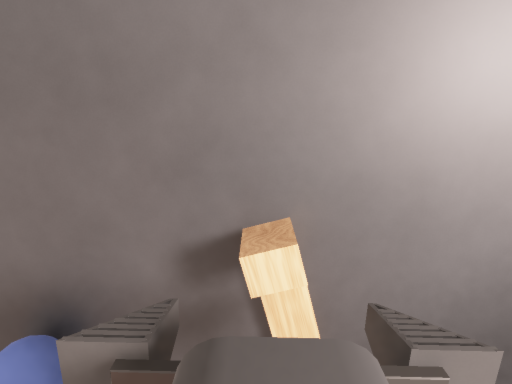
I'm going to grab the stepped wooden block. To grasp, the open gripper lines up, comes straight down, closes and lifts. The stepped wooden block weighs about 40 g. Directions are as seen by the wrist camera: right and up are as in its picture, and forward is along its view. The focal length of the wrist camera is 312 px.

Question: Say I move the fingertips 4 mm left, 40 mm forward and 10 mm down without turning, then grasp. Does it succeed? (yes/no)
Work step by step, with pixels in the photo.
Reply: Open fingertips: (188, 303) and (339, 307)
Their height above the table: 29 mm
Way in: clear.
Between the pads: nothing. They close 8 mm to the side of it.
Answer: no

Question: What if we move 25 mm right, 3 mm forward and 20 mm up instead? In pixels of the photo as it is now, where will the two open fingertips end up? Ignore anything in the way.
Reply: (226, 271) and (410, 275)

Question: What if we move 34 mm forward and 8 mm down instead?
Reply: (192, 304) and (347, 308)
